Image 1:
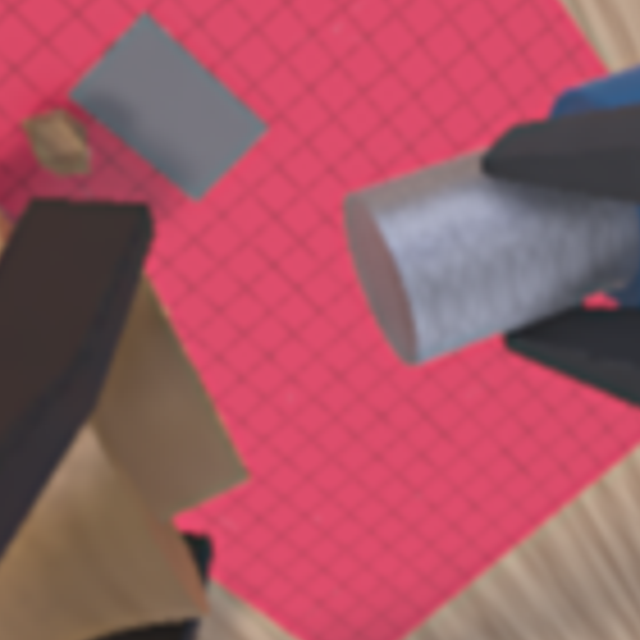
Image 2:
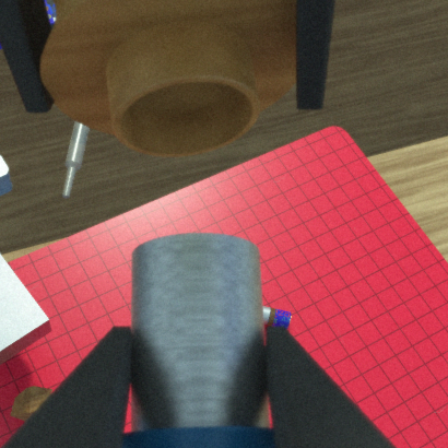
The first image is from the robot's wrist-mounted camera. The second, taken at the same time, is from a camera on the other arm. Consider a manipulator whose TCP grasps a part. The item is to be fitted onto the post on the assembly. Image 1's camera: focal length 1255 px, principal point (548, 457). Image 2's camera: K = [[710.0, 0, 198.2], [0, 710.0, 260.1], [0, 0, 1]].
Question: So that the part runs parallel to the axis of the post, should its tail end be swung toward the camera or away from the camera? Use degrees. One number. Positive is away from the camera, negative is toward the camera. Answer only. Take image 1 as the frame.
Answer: -4.4
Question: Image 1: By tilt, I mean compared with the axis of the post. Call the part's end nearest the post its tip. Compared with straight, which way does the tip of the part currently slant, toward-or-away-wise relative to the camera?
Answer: Toward the camera
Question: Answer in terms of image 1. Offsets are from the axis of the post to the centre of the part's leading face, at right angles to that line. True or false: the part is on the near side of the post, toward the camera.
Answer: True
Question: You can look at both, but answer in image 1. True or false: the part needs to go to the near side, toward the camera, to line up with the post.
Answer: False
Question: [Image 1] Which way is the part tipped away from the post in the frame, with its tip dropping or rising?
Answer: rising
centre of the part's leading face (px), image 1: (199, 374)
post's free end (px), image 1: (379, 281)
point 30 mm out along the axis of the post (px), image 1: (129, 371)
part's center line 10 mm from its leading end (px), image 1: (113, 414)
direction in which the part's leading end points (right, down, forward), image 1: [0.87, -0.45, 0.22]
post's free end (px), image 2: (195, 255)
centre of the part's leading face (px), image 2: (186, 121)
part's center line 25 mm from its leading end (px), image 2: (168, 4)
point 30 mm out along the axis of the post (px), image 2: (191, 99)
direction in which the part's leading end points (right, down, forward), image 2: [0.14, 0.93, -0.34]
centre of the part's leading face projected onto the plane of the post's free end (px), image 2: (190, 248)
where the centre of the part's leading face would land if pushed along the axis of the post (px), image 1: (393, 303)
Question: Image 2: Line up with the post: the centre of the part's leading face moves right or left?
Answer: right
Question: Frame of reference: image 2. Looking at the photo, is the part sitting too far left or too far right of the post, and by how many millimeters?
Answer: Too far left, 0.9 mm
